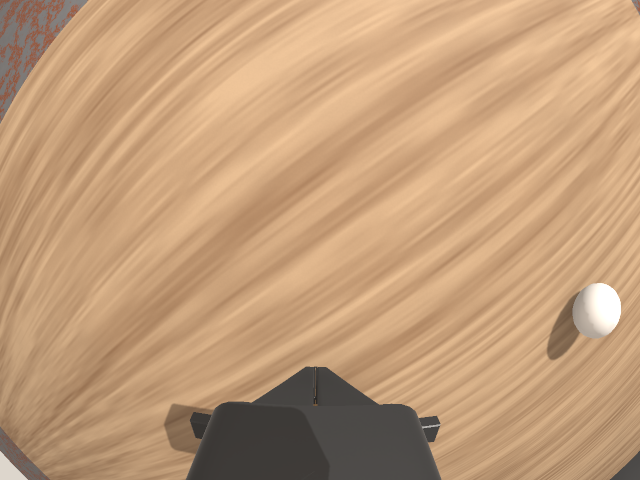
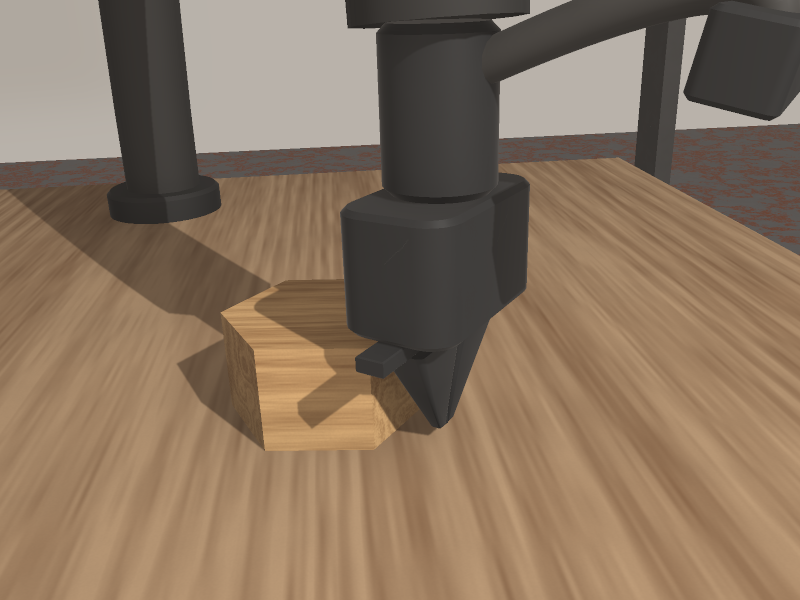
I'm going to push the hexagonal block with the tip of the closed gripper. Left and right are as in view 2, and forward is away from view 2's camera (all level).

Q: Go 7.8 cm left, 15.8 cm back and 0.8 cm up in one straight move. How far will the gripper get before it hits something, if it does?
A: About 15.0 cm
